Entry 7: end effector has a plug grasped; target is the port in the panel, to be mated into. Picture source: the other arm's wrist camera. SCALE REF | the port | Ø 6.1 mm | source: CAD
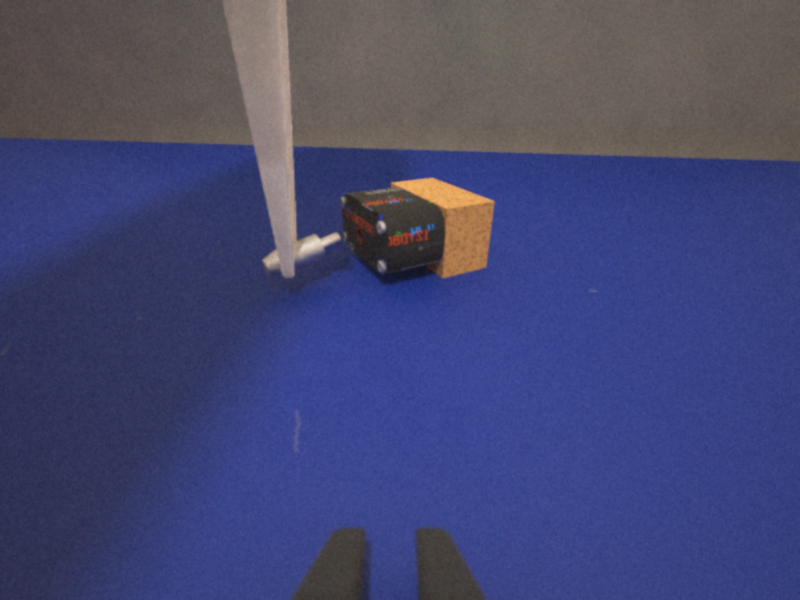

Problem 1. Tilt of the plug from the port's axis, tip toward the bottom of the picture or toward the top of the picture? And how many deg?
12° up

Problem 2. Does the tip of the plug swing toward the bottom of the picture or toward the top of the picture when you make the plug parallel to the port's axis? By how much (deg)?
12° down

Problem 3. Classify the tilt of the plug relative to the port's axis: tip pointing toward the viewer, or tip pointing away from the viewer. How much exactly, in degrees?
2° away

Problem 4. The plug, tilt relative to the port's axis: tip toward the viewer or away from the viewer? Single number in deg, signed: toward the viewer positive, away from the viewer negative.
-2

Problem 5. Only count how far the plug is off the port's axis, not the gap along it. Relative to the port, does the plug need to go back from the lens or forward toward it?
Back from the lens, 4.7 mm.

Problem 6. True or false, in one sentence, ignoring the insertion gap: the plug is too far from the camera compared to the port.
False, it is not too far from the camera.

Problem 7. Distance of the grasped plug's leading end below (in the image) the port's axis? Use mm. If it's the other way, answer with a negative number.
-0.8

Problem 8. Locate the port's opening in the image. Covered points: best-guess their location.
(359, 235)

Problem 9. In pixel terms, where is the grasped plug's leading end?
(339, 237)

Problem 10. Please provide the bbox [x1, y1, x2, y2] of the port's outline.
[357, 229, 362, 241]

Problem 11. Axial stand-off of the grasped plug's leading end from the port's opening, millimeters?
12.0 mm

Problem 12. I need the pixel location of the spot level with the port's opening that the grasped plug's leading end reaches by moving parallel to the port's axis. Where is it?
(363, 233)

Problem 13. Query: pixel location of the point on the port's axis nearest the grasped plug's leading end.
(336, 239)

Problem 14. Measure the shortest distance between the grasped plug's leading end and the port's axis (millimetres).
4.8
